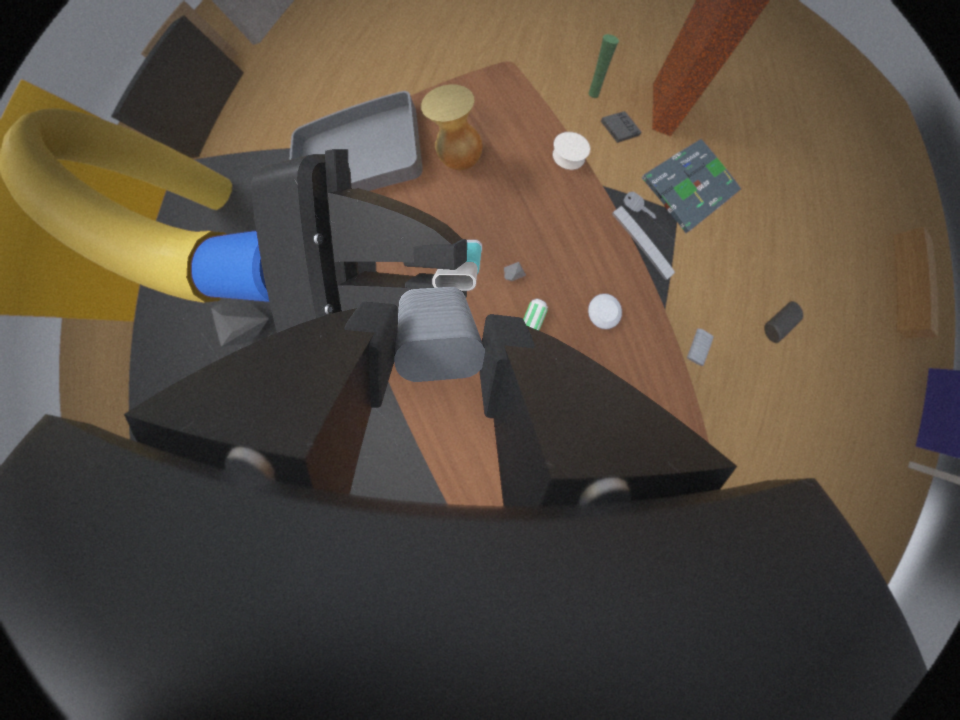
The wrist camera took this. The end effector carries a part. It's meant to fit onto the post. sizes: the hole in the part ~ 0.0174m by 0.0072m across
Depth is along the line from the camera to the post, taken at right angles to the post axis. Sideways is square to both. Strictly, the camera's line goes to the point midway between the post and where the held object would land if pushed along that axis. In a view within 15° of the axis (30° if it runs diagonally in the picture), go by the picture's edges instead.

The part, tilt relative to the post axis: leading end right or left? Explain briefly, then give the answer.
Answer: Leading end at [432, 304]
30 mm back along its center line: [439, 351]
If it were straight, that would be at [414, 349]
The difference has a component of 24.2 px right
At about 4.06 px/mm, that's 24.2 / 4.06 = 6.0 mm
Its back end leans asin(6.0 / 30) = 12° that way, so its leading end points left
Final answer: left
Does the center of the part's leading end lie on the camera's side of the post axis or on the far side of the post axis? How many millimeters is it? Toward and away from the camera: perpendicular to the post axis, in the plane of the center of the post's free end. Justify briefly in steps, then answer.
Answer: Leading end at [432, 304], post at [453, 282]
Gap along the axis ≈ 22.7 mm
Pushed straight on, it lands at [441, 282]
Its miss has a component of 4.5 px away from the camera
Scale that way ≈ 2.46 px/mm
Offset = 4.5 / 2.46 = 1.8 mm
Final answer: 1.8 mm to the far side
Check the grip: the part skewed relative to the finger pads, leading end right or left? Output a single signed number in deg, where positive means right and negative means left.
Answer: -7
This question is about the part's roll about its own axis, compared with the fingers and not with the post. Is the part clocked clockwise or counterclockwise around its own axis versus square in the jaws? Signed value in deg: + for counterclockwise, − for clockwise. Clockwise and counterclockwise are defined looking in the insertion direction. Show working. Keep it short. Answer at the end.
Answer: Across its leading end, its midline runs from [399, 306] to [465, 302]
Square in the fingers, that would run from [399, 302] to [465, 306]
So it's rolled about 8° counterclockwise
Final answer: 8
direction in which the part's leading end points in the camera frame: [-0.18, -0.53, 0.83]
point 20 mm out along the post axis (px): [447, 300]
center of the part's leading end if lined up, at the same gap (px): [447, 303]
